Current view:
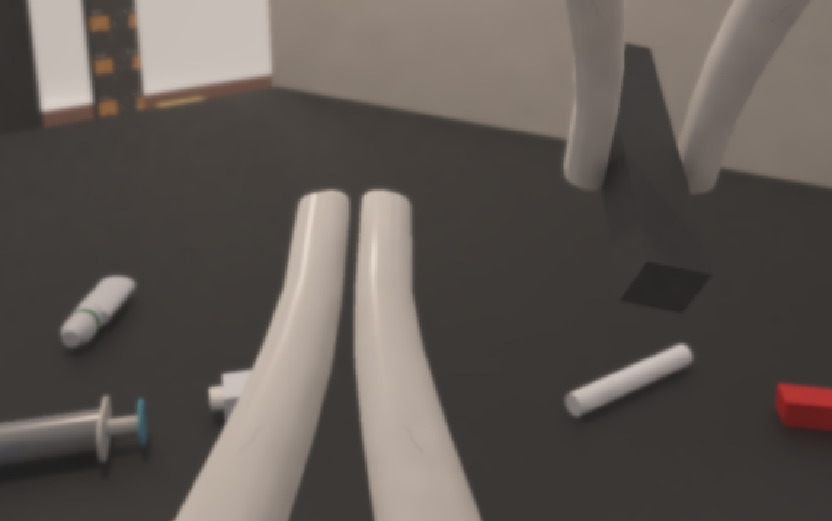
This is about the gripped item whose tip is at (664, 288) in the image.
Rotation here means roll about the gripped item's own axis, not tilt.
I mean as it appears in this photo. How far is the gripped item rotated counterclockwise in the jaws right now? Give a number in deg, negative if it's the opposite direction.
-13
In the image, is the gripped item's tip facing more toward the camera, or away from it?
toward
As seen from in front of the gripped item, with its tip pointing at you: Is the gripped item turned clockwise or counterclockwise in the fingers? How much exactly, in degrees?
clockwise, 13°
